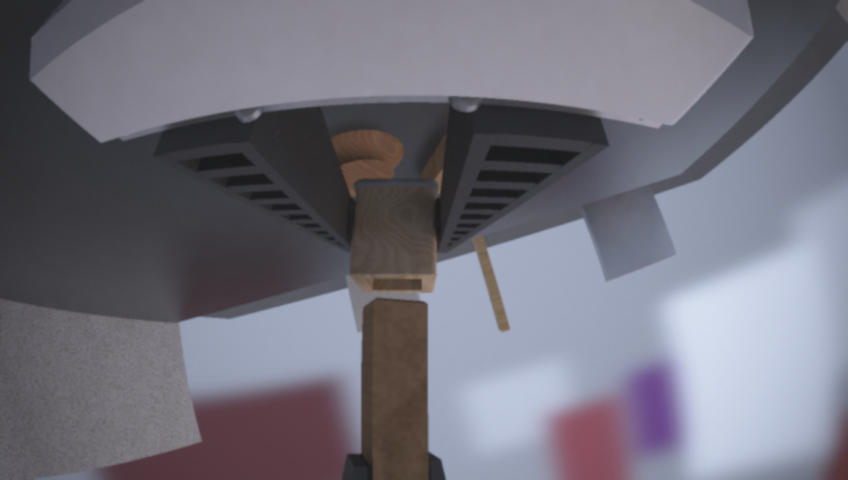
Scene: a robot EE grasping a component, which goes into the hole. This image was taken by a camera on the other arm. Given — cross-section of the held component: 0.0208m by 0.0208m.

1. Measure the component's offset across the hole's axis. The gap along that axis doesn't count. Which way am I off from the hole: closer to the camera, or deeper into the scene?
Closer to the camera.
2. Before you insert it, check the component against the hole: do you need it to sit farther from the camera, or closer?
Farther
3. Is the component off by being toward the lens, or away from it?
Toward the lens, 9 mm.
